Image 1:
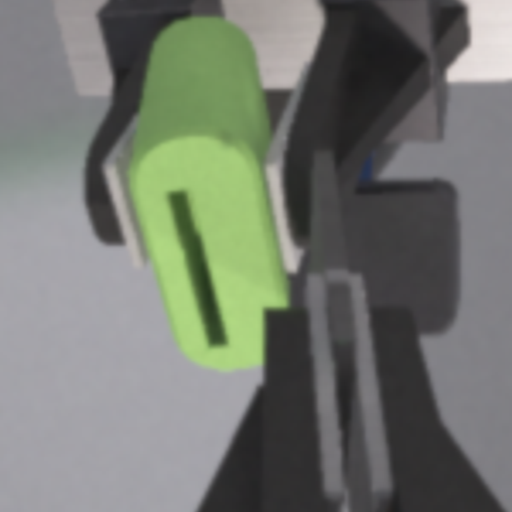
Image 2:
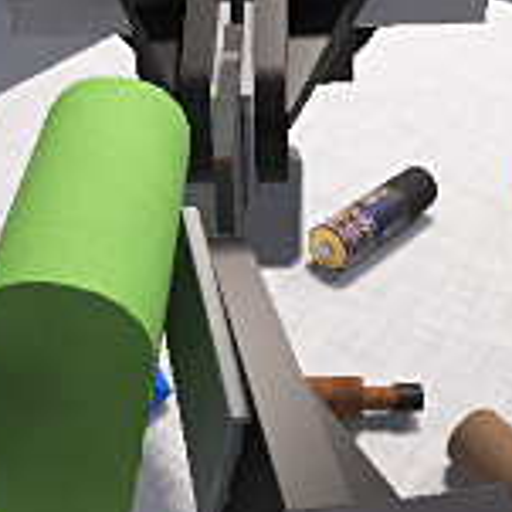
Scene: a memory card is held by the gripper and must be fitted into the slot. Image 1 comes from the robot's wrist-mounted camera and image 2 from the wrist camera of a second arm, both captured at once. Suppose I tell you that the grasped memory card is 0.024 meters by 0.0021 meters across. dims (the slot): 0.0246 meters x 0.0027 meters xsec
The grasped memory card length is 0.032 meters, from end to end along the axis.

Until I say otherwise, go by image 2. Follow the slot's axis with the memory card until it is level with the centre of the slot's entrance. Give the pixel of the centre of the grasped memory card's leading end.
[226, 247]

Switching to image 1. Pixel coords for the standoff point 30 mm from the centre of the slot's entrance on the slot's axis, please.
[189, 456]

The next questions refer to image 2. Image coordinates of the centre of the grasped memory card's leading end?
[226, 244]

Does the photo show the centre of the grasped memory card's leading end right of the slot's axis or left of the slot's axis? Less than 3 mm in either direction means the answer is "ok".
Right

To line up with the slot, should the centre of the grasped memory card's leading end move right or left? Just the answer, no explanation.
Left

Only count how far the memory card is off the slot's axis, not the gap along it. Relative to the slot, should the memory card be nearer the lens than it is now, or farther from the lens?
Nearer

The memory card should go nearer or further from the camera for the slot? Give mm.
Nearer, 2.7 mm.

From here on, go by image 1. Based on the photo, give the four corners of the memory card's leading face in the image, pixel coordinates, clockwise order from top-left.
[313, 150], [332, 150], [324, 311], [307, 311]

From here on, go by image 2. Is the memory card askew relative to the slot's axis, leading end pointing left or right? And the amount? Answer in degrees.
Right, 0.5°

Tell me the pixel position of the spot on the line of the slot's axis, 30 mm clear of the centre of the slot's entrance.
[130, 74]

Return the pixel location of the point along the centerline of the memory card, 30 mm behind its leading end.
[236, 106]

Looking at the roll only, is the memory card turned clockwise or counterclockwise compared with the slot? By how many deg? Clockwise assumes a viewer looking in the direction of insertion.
Clockwise, 9.7°

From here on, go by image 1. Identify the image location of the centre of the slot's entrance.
[199, 273]

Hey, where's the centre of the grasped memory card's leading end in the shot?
[319, 235]

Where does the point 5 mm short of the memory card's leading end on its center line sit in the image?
[321, 261]

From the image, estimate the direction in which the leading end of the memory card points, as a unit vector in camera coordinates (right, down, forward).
[-0.02, -0.49, 0.87]

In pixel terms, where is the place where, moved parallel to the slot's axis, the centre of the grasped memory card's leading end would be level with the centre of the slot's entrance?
[319, 234]

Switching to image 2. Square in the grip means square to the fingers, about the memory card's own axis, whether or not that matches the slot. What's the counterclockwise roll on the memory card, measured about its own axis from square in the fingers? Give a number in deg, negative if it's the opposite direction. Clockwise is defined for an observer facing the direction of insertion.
0.0

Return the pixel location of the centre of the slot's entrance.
[94, 205]
